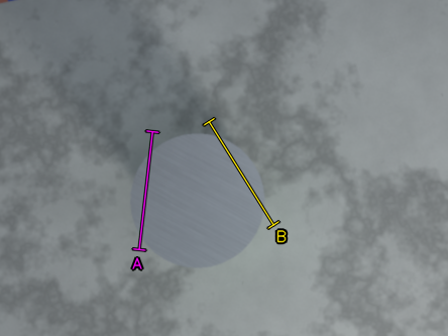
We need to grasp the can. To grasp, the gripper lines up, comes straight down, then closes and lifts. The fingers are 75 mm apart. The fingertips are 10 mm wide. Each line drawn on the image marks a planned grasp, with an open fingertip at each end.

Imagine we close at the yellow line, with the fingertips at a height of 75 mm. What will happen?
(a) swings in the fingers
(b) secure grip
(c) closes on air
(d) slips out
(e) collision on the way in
d
